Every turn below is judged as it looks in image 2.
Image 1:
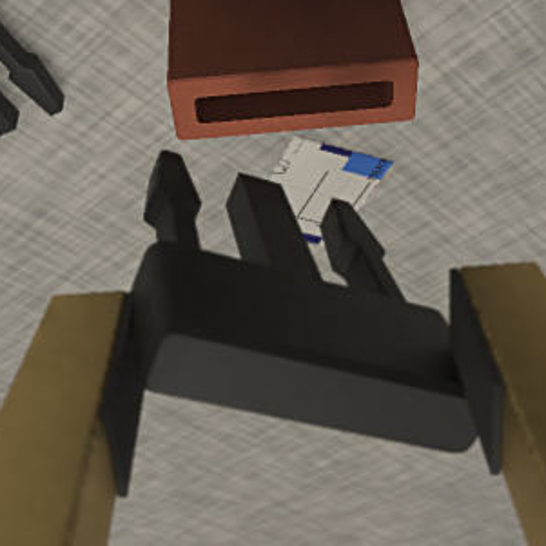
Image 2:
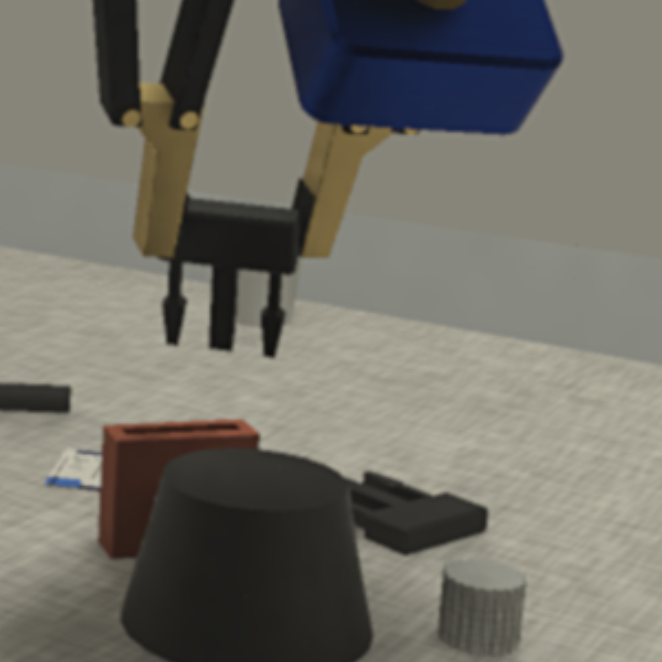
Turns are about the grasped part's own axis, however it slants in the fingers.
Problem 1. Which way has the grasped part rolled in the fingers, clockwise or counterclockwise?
Clockwise
